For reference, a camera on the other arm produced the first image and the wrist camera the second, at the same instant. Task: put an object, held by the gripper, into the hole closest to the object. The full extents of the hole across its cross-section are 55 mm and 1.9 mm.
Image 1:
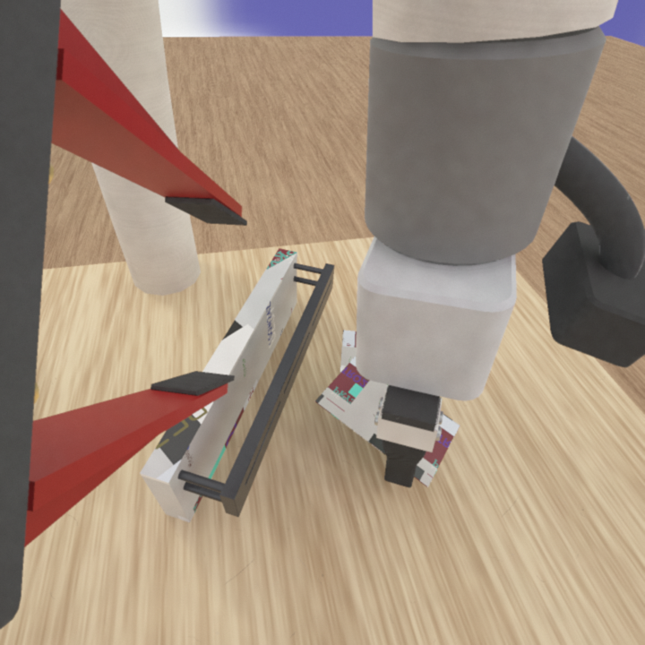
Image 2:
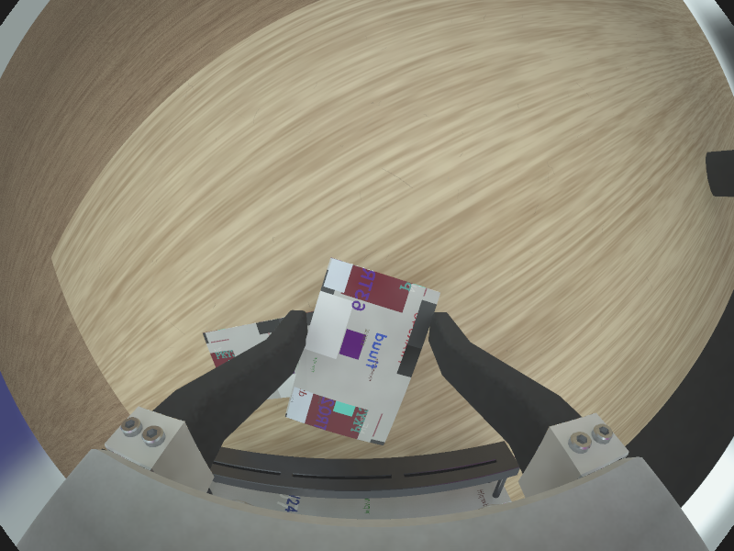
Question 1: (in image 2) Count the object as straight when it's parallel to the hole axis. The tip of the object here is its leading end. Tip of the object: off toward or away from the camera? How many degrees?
Toward, 6.0°

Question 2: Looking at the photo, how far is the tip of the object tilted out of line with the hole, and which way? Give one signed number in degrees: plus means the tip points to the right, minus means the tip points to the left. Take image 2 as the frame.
-20.8°

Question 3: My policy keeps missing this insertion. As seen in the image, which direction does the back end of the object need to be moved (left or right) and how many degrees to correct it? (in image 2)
Left, 20.8 degrees

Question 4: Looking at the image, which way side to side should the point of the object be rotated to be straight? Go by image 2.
Right

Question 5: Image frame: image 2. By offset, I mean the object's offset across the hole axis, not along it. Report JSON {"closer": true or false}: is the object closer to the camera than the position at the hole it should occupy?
{"closer": false}

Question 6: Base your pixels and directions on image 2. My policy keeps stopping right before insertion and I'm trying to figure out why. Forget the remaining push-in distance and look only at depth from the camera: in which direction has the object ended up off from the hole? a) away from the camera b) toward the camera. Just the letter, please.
a

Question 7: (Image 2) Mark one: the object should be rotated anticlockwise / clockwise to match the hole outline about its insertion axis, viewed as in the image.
anticlockwise

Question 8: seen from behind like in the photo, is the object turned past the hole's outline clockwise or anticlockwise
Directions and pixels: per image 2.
clockwise
